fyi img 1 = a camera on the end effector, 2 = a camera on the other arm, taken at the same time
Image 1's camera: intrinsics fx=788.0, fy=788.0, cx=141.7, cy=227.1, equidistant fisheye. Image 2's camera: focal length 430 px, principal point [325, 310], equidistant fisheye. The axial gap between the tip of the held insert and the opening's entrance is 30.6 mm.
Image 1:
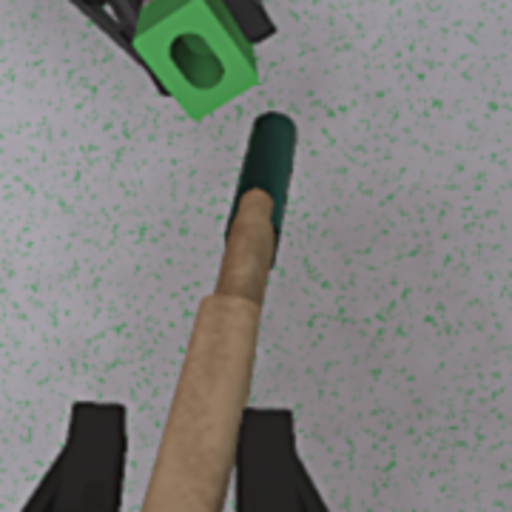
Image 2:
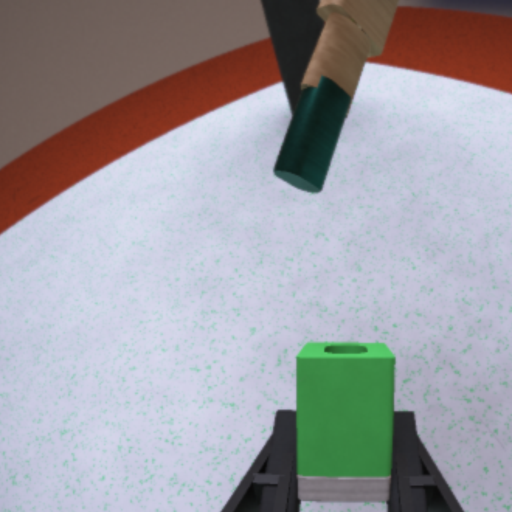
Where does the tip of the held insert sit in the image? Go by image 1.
[273, 140]
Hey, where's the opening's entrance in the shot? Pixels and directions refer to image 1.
[196, 61]
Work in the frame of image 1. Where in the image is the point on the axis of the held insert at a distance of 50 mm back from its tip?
[203, 444]
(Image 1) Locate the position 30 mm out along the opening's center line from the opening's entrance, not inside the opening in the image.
[195, 136]
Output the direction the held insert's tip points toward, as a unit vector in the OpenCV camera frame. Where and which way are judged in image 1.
[0.26, -0.70, 0.67]
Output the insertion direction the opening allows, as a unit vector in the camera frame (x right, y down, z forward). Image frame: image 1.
[0.07, -0.55, 0.83]
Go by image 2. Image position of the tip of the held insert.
[297, 182]
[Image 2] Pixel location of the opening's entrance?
[345, 349]
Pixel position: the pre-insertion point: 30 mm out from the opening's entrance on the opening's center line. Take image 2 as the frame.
[346, 175]
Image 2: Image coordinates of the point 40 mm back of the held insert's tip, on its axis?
[353, 23]
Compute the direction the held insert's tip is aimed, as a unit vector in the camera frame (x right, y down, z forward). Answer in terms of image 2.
[-0.29, 0.96, -0.01]
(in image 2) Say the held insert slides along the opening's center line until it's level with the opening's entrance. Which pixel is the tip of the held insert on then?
[296, 343]
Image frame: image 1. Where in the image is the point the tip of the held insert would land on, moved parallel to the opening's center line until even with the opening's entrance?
[260, 63]
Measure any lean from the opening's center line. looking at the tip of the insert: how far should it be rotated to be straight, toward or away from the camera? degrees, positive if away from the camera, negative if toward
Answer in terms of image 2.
+2.7°
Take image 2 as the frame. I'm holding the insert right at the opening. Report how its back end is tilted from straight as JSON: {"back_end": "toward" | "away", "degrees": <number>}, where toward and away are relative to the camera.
{"back_end": "away", "degrees": 2.7}
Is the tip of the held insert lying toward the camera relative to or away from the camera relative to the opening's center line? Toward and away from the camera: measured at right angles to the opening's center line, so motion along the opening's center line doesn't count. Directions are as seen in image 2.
Away
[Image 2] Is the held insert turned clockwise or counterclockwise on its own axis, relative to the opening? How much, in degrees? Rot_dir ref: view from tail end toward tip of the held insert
Clockwise, 36.6°
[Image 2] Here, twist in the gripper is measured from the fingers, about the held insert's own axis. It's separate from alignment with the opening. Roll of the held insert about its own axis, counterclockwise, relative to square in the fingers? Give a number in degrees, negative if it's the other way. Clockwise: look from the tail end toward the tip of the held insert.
0.9
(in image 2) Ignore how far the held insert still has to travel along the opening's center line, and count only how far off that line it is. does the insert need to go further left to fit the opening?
no
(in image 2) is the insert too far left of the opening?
yes
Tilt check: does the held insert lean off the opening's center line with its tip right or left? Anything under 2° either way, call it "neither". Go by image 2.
Left
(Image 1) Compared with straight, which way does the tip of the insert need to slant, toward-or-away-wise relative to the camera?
Away from the camera
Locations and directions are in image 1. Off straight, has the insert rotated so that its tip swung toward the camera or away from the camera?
Toward the camera
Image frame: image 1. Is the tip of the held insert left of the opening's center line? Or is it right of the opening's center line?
Right
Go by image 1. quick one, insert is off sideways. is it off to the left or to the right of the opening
to the right
